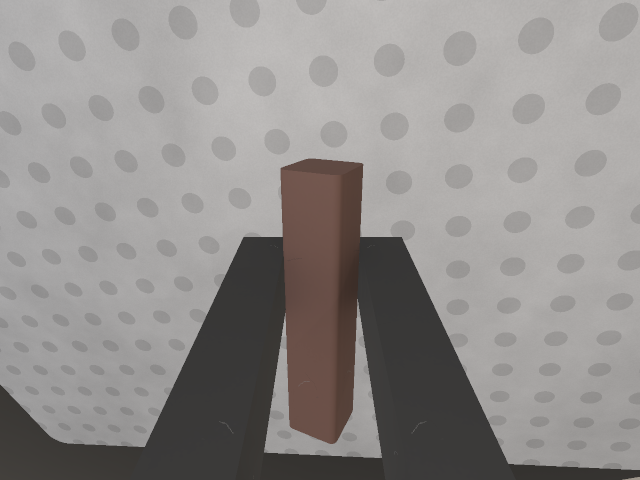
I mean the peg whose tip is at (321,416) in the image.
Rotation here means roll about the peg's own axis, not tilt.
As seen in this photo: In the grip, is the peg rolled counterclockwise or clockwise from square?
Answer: clockwise
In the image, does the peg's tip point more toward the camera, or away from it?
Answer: away
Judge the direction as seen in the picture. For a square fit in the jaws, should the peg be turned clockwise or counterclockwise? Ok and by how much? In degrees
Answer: 25.5 deg counterclockwise
